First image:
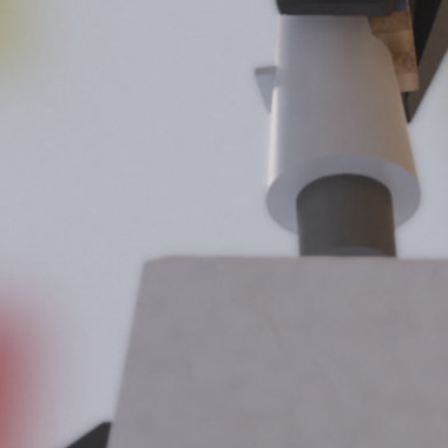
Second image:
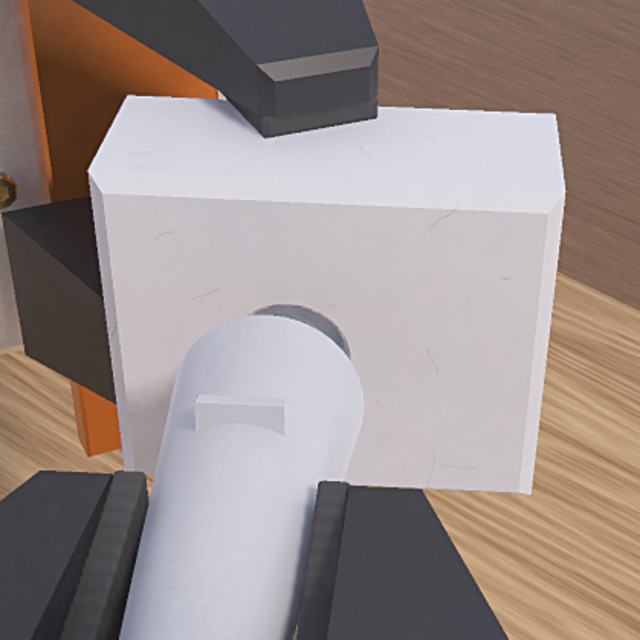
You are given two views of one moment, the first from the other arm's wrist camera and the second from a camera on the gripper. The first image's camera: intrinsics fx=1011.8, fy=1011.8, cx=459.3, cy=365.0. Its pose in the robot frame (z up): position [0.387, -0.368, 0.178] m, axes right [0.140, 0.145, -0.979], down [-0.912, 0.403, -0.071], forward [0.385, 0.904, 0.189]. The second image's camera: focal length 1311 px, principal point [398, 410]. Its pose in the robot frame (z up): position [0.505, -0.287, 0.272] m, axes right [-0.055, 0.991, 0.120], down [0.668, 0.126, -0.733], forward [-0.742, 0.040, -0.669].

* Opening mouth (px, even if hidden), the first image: [392, 342]
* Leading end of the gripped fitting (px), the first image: [349, 271]
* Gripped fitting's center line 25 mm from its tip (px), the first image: [333, 47]
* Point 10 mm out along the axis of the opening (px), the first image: [400, 239]
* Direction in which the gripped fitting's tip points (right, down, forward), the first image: [0.11, 0.91, -0.41]
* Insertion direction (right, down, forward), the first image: [-0.04, 0.91, -0.40]
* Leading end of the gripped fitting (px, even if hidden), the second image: [280, 360]
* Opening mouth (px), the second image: [289, 356]
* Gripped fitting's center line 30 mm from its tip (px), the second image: [220, 583]
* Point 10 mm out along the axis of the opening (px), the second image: [275, 427]
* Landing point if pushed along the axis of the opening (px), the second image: [289, 313]
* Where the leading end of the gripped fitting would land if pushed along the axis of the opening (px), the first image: [342, 342]
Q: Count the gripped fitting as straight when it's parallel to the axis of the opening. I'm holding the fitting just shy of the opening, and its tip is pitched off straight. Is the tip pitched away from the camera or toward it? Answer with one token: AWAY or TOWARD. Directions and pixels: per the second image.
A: AWAY
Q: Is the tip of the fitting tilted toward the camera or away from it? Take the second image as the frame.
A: away
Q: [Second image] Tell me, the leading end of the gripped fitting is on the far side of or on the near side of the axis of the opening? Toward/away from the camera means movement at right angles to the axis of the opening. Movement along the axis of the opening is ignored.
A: Near side
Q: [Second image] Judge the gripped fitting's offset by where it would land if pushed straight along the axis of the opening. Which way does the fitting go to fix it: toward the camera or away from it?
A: Away from the camera, 4.2 mm.
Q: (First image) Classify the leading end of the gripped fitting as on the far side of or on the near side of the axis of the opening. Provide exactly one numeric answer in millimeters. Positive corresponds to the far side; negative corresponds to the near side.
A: 0.9
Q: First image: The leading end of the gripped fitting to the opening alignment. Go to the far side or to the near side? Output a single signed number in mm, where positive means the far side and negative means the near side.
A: -0.9
